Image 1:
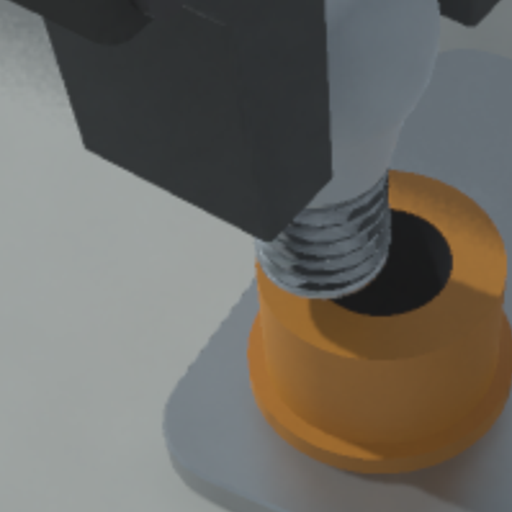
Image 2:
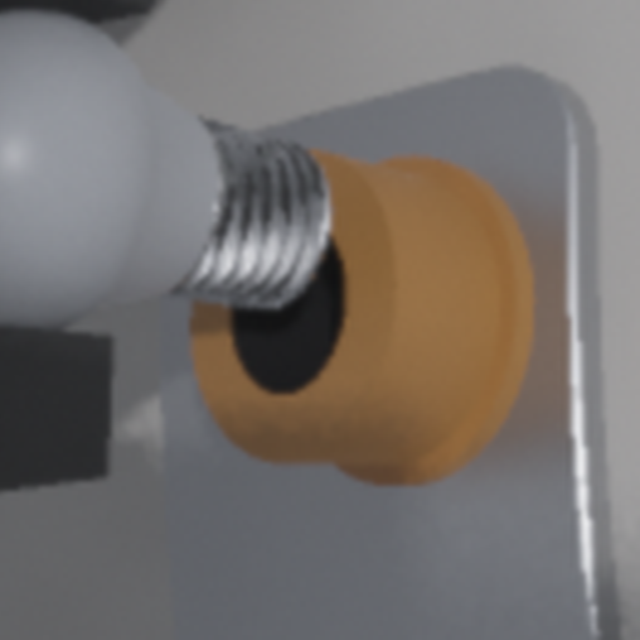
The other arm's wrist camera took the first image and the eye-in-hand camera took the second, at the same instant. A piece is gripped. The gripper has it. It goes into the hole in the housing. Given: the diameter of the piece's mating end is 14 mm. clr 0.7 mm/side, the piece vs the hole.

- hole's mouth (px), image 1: (381, 260)
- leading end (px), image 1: (322, 251)
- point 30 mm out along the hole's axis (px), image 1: (380, 36)
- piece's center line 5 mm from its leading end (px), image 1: (321, 217)
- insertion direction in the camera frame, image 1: [0.00, 0.53, 0.85]
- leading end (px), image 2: (278, 226)
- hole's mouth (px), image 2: (286, 305)
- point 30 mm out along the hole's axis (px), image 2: (24, 269)
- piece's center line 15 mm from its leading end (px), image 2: (152, 200)
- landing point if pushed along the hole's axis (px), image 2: (317, 233)
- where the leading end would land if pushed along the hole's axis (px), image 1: (324, 283)
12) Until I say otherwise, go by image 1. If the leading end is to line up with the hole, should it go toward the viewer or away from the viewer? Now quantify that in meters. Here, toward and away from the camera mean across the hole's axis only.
0.003 m away
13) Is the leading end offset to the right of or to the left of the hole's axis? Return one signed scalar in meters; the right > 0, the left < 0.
-0.006
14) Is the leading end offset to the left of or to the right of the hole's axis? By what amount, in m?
0.006 m left
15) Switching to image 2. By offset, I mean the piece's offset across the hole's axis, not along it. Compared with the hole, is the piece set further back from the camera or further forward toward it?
Further forward
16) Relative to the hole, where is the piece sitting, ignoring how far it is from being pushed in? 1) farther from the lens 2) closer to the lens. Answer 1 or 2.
2
